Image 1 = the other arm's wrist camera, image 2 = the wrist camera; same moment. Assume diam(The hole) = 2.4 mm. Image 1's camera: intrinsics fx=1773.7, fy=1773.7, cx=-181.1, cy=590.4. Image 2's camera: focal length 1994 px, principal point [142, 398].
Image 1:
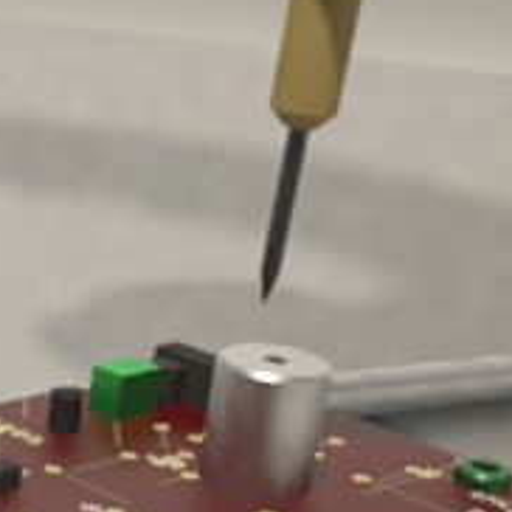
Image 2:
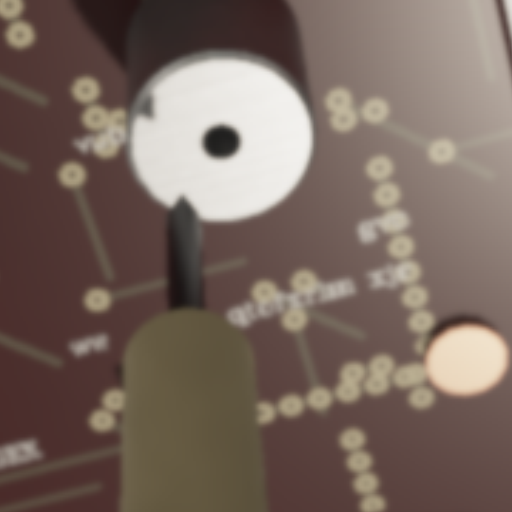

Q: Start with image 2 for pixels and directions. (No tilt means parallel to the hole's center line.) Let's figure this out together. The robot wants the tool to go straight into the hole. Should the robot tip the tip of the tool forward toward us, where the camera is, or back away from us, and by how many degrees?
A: Forward toward us, 2 degrees.
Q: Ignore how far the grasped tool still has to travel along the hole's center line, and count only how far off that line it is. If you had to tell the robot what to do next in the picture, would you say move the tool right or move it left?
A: I'd say move it right.
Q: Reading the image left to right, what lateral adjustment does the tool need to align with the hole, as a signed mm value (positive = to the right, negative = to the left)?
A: +2 mm
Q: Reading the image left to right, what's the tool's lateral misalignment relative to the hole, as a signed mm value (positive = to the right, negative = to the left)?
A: -2 mm
